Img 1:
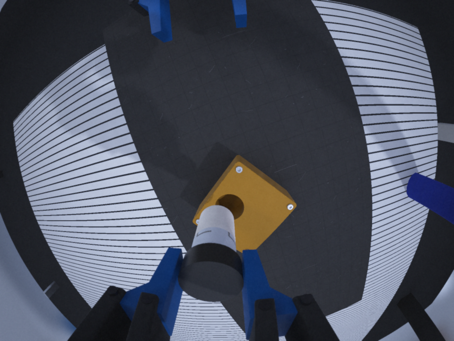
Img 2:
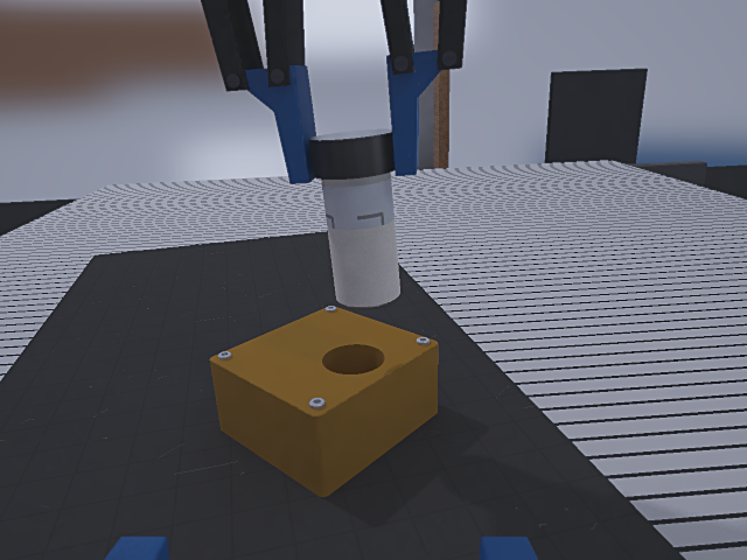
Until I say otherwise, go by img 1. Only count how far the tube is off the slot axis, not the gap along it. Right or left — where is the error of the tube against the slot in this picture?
Left
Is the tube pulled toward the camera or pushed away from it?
pulled
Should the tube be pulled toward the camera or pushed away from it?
pushed
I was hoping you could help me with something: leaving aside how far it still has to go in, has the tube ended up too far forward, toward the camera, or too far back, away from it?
forward
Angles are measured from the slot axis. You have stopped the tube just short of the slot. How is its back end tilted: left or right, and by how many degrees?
Right, 3°
